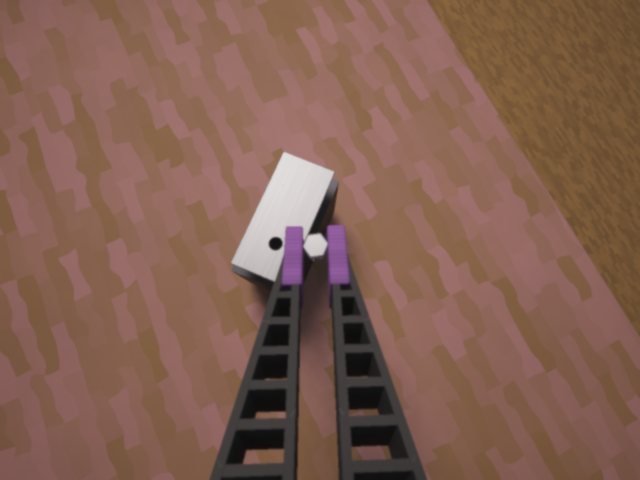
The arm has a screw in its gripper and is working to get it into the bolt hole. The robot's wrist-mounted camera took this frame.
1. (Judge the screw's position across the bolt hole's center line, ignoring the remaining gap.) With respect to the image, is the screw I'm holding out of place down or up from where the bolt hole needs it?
down
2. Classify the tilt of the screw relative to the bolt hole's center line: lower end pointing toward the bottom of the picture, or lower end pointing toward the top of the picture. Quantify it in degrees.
Up, 2°
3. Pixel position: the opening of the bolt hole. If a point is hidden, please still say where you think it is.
[275, 243]
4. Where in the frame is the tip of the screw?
[316, 255]
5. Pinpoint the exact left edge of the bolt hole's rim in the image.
[268, 243]
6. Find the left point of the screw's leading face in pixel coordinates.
[310, 255]
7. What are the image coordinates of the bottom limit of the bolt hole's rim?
[275, 250]
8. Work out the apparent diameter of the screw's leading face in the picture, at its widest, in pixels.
12 px
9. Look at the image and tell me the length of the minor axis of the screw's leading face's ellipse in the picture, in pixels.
12 px
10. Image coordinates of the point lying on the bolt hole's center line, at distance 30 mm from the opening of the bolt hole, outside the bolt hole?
[267, 228]
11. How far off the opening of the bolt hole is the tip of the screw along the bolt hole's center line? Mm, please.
Can't tell exactly when looking along the axis: about 0 to 13 mm. A look from the side would settle it.
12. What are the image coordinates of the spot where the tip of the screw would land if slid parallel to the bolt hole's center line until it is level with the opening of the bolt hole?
[316, 258]
